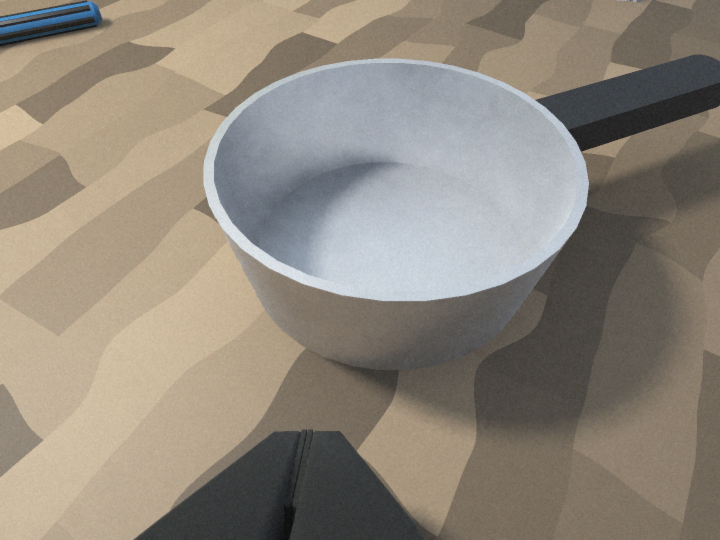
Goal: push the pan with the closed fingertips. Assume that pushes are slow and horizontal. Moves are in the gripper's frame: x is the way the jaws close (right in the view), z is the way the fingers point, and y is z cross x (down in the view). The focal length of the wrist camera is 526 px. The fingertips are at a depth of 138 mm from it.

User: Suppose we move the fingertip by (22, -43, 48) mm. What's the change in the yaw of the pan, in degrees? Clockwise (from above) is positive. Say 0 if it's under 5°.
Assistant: 0

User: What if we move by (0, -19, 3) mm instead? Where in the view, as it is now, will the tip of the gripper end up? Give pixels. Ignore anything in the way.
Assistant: (307, 370)

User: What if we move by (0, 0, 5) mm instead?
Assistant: (309, 437)

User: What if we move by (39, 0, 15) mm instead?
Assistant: (445, 420)

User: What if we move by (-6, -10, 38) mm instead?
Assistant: (299, 364)

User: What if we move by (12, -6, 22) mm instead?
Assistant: (352, 393)

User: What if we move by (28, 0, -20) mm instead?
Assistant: (424, 485)

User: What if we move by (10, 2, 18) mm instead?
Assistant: (346, 423)
